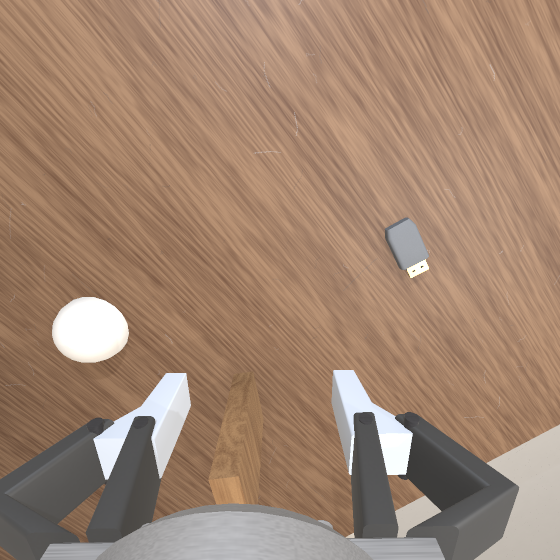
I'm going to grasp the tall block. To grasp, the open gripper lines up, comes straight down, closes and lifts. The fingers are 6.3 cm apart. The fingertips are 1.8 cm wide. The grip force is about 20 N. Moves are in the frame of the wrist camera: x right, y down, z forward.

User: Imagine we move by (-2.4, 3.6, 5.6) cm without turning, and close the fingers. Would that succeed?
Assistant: No

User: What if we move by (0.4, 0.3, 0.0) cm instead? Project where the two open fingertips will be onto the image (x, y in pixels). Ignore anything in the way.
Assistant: (197, 395) and (340, 393)

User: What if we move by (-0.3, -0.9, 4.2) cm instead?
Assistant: (207, 347) and (314, 345)
